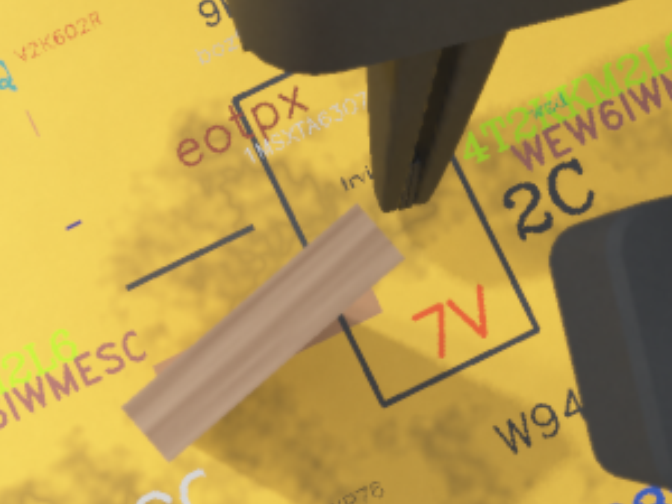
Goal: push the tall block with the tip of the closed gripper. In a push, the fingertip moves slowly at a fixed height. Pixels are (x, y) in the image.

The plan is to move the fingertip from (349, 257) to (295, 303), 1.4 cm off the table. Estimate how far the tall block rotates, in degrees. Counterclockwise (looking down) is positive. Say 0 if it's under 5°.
0
